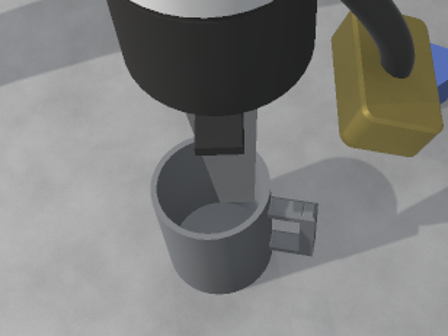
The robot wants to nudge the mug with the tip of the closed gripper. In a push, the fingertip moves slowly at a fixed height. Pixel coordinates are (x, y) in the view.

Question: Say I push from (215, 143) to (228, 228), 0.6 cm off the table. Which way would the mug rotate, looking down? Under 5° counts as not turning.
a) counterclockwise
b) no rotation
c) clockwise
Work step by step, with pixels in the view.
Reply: In the view, it goes mostly down.
The center of mass is at (227, 223). Projected to the push's height, it's at (230, 243).
The push's line passes through the center of mass.
Pushing down, through the center of mass, slides it with almost no turn.
Answer: b
